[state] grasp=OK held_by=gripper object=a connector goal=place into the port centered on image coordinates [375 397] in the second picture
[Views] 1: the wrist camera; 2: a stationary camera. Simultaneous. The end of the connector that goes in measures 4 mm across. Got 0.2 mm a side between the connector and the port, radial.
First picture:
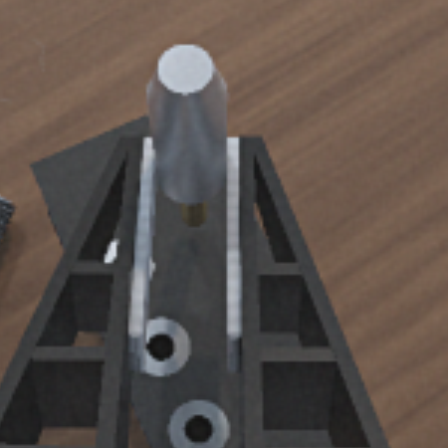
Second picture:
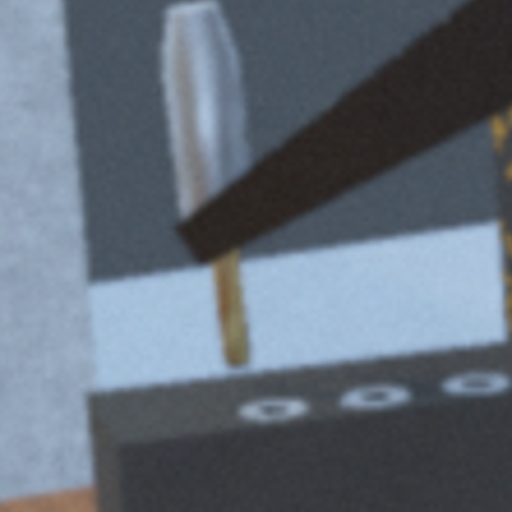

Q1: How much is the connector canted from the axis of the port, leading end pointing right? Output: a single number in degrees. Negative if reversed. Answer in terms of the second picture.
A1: 2
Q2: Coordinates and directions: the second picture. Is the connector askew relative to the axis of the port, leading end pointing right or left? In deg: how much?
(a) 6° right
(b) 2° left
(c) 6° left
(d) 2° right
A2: d
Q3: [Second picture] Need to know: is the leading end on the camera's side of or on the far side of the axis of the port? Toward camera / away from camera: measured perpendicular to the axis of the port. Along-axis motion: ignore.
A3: Far side
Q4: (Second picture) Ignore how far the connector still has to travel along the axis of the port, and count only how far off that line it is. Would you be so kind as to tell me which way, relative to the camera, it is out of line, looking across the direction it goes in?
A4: Away from the camera
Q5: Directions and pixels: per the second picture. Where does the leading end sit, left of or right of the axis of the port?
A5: Left
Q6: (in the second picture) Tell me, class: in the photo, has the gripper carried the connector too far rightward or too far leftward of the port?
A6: It has carried it too far leftward.
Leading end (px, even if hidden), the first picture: (194, 216)
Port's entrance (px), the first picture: (160, 347)
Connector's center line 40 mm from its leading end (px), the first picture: (187, 102)
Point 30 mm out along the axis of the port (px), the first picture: (149, 300)
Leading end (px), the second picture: (238, 366)
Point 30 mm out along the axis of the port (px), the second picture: (359, 174)
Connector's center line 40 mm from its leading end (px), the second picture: (201, 73)
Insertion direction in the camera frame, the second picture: [0.08, 0.95, 0.30]
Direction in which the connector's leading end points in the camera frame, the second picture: [0.12, 0.95, 0.29]
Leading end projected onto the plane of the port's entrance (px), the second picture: (240, 389)
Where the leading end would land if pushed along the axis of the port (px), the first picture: (194, 222)
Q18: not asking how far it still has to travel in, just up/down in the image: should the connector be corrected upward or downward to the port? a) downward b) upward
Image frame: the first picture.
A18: a
